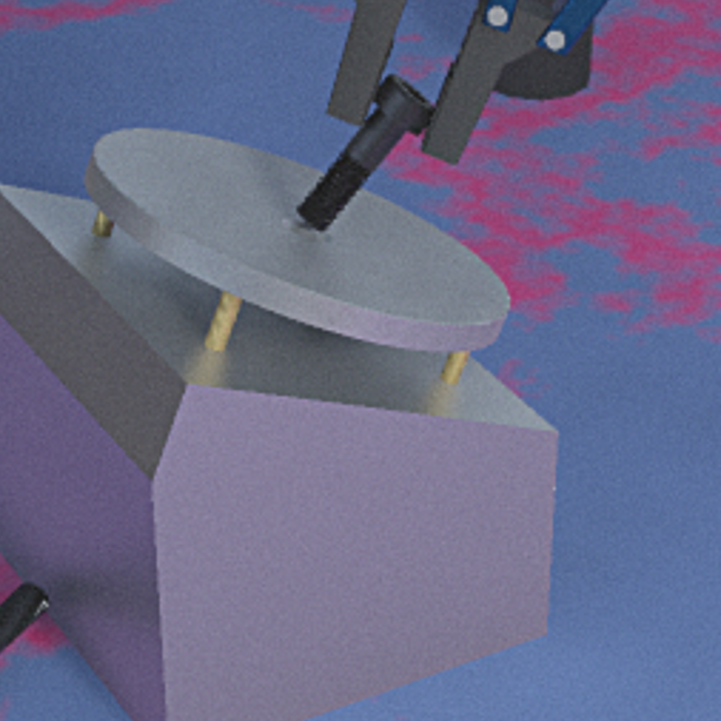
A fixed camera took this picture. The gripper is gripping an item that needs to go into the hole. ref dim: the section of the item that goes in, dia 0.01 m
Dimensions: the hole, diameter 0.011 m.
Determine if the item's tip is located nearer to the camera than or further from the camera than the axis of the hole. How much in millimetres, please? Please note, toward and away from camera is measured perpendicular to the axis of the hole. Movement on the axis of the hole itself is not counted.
Hard to tell from this view: probably between 9.0 mm nearer and 3.0 mm further. A closer look or another angle would help.

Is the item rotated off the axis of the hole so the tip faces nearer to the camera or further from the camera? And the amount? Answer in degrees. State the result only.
Nearer, 1°
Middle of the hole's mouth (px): [307, 230]
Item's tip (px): [310, 220]
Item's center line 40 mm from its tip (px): [408, 99]
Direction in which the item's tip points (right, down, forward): [-0.64, 0.71, 0.29]
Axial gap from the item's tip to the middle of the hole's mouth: 3.0 mm
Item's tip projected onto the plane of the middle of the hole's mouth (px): [306, 231]
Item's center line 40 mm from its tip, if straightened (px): [364, 73]
